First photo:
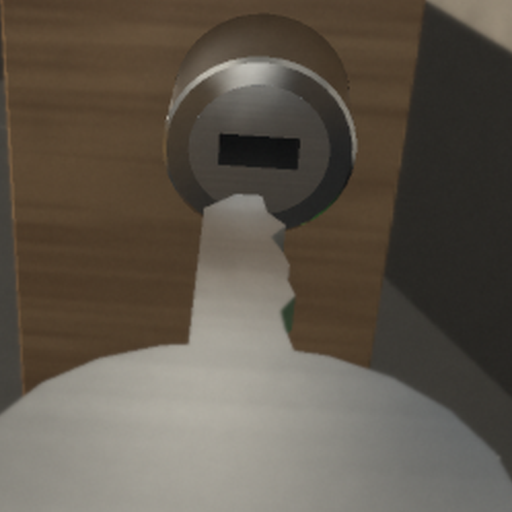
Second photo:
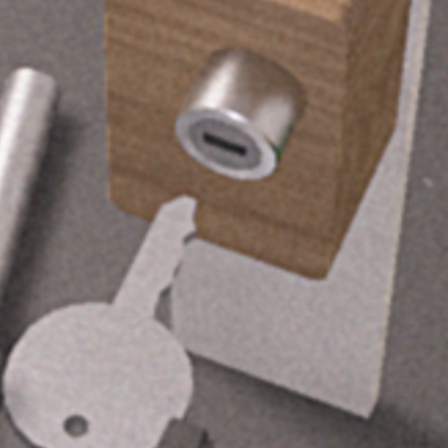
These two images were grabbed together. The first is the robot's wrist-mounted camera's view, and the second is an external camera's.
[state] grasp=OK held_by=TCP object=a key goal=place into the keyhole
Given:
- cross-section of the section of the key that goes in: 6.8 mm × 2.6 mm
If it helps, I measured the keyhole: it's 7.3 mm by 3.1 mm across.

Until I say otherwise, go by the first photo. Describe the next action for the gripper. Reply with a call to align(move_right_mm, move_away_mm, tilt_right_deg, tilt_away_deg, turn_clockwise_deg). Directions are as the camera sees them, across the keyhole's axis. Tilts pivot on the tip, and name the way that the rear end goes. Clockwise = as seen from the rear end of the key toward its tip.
align(0.7, 0.7, -1, 3, 0)
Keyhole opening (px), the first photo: (258, 151)
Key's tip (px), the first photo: (247, 209)
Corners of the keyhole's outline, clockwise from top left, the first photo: (219, 133), (300, 138), (297, 169), (217, 164)
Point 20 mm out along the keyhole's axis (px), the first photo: (253, 266)
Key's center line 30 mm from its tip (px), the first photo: (241, 446)
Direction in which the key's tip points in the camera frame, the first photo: [0.05, -0.45, 0.89]
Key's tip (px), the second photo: (189, 203)
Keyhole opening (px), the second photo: (225, 144)
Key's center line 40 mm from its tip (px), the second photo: (88, 408)
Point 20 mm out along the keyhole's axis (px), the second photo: (175, 244)
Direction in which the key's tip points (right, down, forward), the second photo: [0.38, -0.74, 0.55]
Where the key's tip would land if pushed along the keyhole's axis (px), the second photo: (221, 140)
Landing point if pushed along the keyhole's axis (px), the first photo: (251, 143)
